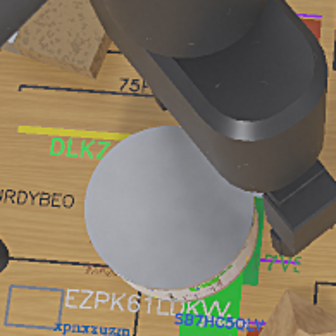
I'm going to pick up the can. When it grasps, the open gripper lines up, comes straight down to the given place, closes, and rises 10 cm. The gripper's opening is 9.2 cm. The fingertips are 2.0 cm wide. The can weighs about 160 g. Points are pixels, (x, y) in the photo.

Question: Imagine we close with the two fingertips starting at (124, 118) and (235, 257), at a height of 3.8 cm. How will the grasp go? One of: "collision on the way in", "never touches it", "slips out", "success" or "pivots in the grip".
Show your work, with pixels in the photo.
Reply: Way in: clear.
Between the pads: nothing. They close 0.3 cm short of it.
Answer: never touches it
